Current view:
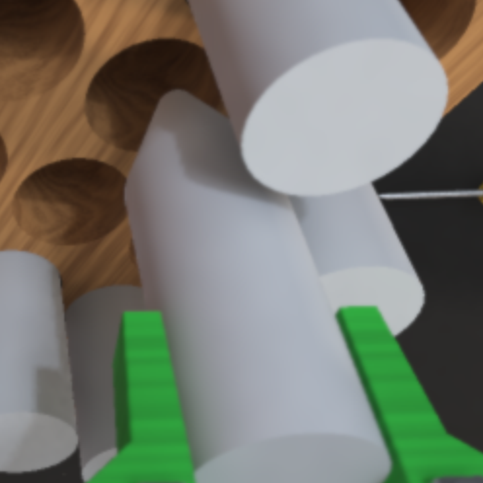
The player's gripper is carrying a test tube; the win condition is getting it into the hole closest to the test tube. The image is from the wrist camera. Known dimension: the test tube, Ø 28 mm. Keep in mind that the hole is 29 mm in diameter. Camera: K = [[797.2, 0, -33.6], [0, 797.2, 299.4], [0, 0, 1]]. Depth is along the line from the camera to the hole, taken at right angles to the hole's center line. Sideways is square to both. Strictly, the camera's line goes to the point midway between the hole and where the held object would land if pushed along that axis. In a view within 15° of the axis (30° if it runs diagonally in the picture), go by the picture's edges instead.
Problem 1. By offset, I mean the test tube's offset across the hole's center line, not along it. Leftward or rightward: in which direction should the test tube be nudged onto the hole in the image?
Leftward
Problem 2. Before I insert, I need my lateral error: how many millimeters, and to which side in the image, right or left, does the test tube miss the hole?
4 mm, right
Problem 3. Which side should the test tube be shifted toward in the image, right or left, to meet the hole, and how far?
Left, 4 mm
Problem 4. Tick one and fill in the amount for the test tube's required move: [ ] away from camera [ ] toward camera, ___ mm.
Toward camera, 2 mm
